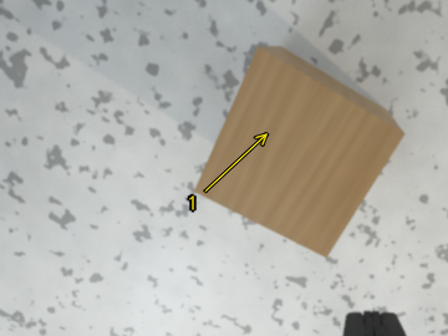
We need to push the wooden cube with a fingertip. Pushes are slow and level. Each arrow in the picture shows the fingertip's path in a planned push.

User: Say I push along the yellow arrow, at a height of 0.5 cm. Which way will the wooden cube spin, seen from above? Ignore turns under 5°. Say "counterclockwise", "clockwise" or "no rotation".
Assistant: clockwise
